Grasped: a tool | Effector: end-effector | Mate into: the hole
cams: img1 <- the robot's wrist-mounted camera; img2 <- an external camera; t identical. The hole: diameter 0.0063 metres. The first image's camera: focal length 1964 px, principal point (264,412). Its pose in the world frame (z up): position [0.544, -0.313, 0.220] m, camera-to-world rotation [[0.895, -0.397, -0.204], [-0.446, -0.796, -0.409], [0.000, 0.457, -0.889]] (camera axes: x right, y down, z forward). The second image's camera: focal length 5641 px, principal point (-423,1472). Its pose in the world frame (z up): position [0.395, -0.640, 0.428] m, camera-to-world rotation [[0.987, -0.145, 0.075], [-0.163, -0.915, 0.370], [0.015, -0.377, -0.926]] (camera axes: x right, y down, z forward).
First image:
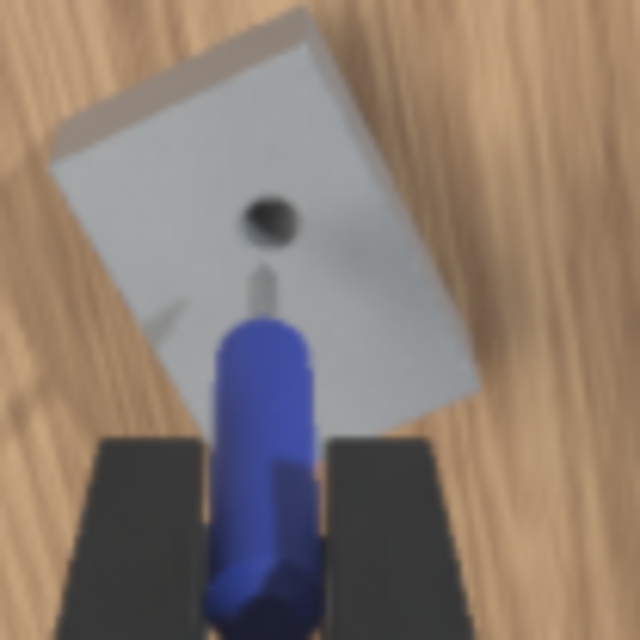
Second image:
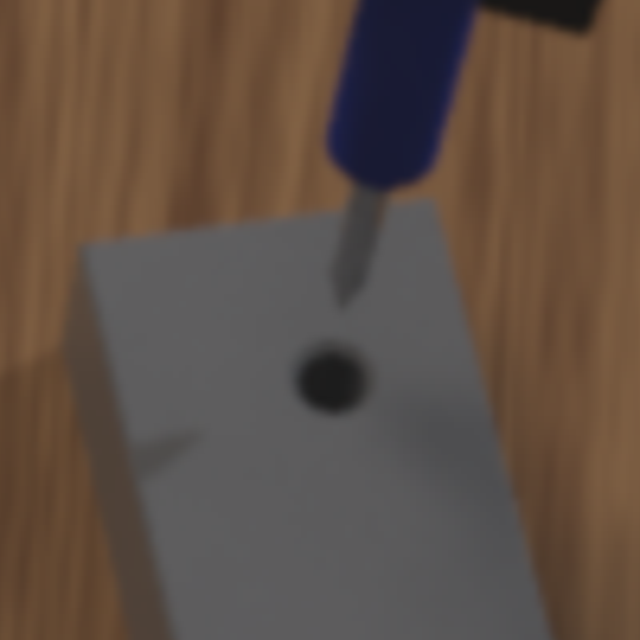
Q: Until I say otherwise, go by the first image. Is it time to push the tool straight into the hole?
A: Yes. It's lined up and straight, so push it straight in.
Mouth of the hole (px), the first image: (270,227)
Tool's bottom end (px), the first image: (262,263)
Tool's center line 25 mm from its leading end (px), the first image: (263,368)
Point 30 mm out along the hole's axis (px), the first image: (271,342)
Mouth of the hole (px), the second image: (333,378)
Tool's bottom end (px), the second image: (341,307)
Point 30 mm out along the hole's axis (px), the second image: (384,172)
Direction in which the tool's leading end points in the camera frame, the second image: [-0.01, 0.37, 0.93]
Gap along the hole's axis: 10.3 mm
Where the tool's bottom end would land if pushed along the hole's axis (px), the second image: (324,375)
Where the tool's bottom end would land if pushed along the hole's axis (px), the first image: (262,227)
